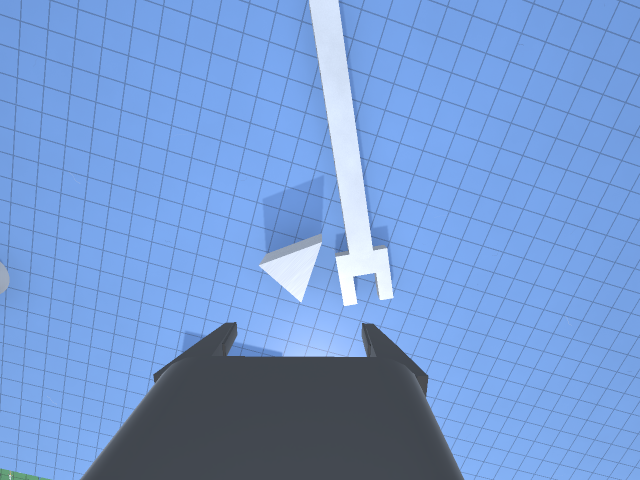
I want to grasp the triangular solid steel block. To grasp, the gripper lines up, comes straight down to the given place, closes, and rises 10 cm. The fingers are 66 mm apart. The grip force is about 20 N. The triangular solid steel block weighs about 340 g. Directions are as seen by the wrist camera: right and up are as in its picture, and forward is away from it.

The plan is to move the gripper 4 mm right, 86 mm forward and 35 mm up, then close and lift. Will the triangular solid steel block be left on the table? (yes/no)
yes

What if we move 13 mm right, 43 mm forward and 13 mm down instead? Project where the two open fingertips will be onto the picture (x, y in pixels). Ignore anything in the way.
(274, 328) and (371, 329)

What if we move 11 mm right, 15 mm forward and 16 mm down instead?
(264, 348) and (377, 348)

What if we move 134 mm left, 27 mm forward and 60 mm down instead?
(36, 411) and (141, 411)

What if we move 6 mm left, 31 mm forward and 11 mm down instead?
(241, 330) and (344, 331)
